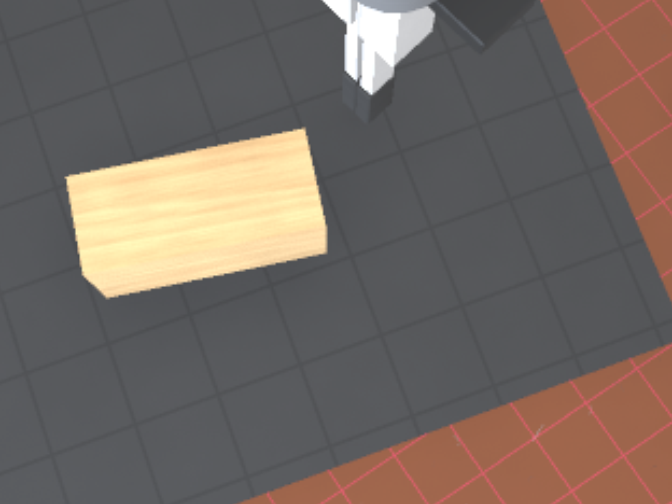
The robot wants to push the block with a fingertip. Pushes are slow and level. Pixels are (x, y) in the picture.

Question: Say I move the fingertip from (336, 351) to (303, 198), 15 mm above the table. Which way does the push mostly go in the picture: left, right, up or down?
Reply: up

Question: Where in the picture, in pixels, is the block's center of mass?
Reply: (202, 216)

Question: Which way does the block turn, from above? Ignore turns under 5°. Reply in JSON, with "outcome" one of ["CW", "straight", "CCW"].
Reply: {"outcome": "CCW"}
